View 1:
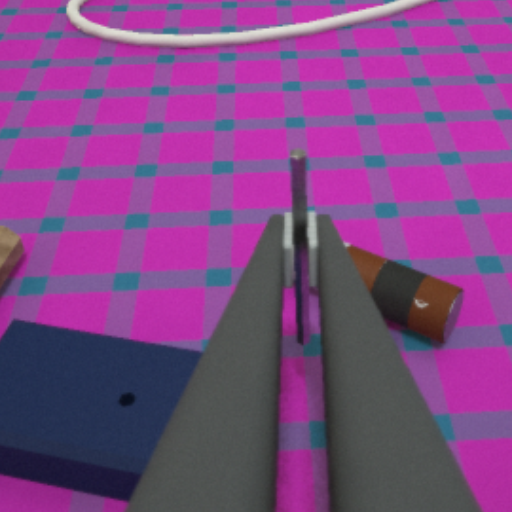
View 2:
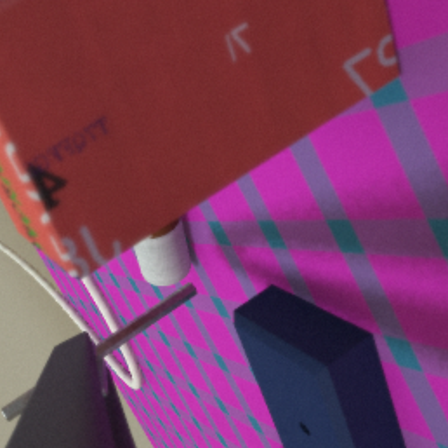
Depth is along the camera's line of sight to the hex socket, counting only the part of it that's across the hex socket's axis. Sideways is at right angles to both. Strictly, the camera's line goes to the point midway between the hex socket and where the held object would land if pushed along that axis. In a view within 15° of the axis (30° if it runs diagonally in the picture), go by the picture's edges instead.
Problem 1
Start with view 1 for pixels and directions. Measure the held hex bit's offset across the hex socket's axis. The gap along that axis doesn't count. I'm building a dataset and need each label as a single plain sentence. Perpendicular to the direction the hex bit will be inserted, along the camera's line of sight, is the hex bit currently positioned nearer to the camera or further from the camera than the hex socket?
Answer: It is positioned further from the camera.
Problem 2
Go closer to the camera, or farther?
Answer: Closer.
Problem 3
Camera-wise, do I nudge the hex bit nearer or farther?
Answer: nearer
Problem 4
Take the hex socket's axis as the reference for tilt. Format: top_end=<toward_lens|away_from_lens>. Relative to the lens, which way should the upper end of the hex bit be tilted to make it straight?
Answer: top_end=toward_lens
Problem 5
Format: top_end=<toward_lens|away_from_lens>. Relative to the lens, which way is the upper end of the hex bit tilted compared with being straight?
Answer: top_end=away_from_lens
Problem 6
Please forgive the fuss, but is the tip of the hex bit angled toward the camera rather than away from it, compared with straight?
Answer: Yes
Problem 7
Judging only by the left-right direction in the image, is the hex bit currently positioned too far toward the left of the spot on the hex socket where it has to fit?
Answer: No
